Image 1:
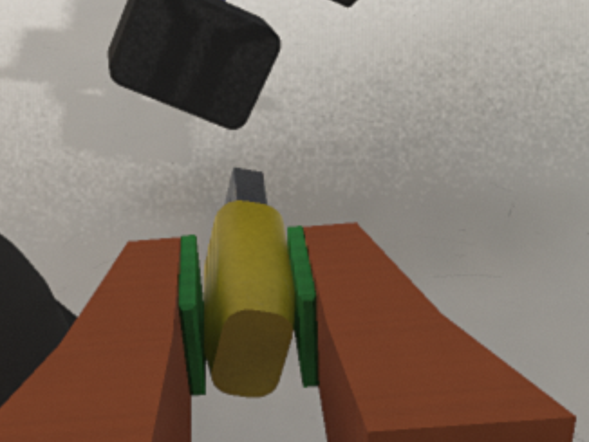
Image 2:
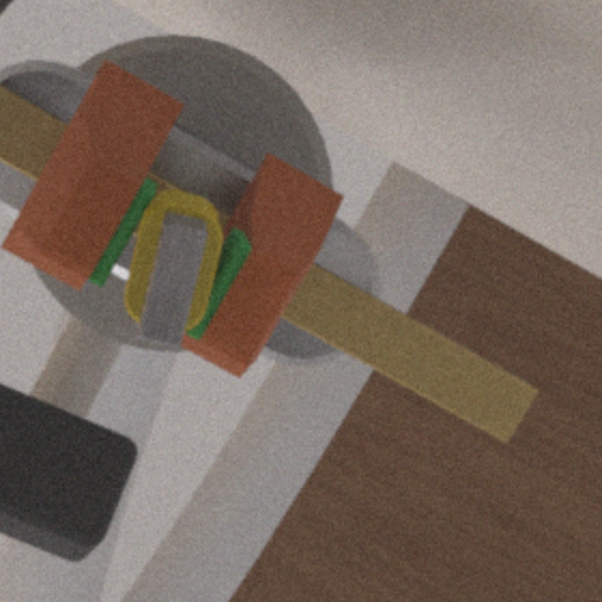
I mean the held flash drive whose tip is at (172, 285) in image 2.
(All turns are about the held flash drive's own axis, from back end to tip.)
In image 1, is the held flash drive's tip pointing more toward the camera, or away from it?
Away
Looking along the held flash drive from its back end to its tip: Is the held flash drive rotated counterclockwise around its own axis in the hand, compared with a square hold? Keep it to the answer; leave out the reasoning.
No
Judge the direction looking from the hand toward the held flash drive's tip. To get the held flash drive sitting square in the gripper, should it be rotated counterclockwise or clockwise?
Counterclockwise
